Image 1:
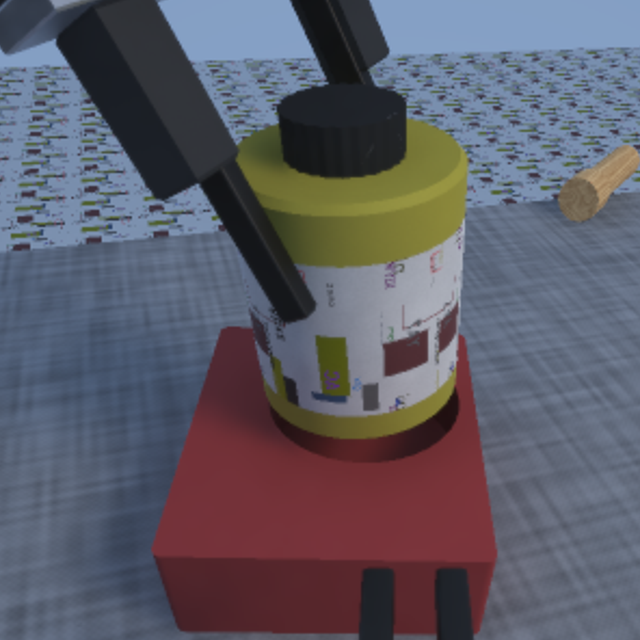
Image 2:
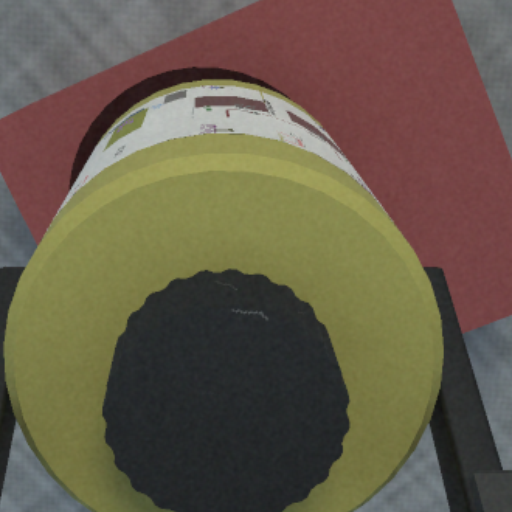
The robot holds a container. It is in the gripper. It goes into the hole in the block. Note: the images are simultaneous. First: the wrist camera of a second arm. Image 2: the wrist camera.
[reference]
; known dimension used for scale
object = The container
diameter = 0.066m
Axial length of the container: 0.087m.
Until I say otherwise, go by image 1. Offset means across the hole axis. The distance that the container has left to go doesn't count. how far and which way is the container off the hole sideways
1.6 mm left
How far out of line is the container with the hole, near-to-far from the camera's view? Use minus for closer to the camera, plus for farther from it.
-3.4 mm
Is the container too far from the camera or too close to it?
Too close to the camera, by 3.4 mm.
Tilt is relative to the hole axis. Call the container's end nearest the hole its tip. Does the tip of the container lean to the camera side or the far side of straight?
It leans to the far side, by 2°.
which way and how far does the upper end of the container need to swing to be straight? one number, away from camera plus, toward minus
+2°
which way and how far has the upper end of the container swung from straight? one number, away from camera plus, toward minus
-2°
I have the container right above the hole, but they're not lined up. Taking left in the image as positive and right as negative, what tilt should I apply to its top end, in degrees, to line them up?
-3°
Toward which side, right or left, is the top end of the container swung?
left
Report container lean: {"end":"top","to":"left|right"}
{"end":"top","to":"left"}
